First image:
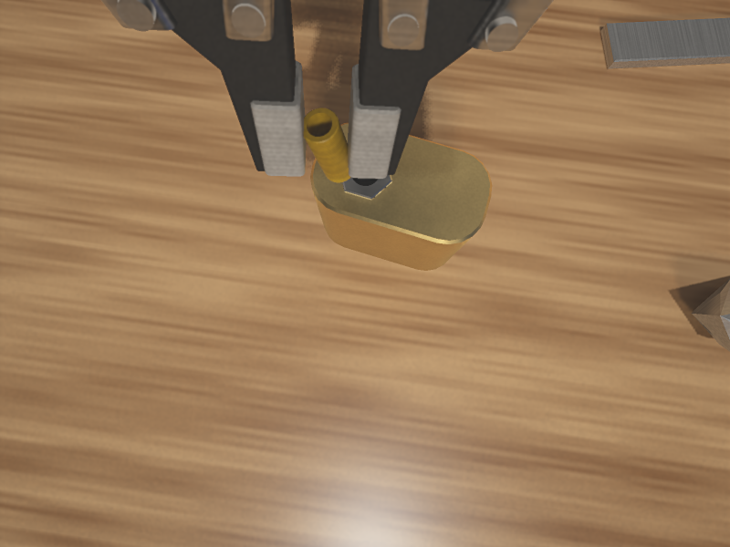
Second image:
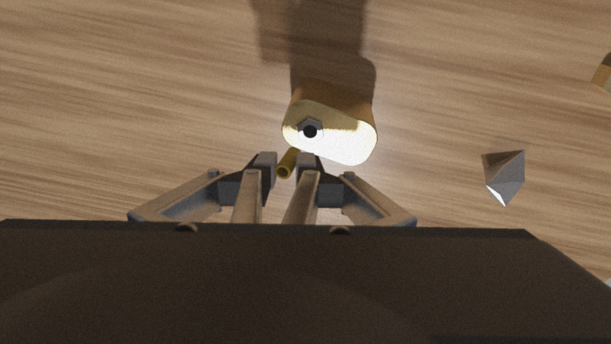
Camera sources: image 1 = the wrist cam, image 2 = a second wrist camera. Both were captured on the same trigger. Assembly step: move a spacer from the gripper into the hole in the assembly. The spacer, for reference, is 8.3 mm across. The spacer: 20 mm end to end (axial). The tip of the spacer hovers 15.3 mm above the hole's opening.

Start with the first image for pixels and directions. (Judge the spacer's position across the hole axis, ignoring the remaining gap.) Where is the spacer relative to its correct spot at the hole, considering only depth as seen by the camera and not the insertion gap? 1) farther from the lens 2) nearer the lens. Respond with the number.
2
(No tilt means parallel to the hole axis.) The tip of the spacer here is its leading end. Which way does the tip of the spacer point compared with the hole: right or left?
Right
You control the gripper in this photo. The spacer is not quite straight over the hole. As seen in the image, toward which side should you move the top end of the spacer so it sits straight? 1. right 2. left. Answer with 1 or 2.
1
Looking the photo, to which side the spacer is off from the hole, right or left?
Left
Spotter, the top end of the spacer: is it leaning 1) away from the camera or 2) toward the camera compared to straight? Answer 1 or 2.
1
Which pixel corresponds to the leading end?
(339, 167)
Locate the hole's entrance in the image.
(365, 172)
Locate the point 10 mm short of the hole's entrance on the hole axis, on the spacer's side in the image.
(365, 156)
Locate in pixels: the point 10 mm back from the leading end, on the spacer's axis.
(330, 148)
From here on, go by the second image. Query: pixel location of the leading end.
(294, 153)
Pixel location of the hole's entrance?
(310, 132)
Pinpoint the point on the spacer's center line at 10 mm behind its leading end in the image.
(288, 162)
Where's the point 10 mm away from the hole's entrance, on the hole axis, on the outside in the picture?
(308, 140)
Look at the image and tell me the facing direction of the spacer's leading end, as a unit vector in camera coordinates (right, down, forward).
[0.26, -0.51, 0.82]
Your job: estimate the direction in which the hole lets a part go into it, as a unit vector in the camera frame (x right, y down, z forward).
[0.10, -0.55, 0.83]
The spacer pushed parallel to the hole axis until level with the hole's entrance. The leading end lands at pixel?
(297, 140)
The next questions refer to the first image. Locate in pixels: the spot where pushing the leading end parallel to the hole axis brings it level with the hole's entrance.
(342, 190)
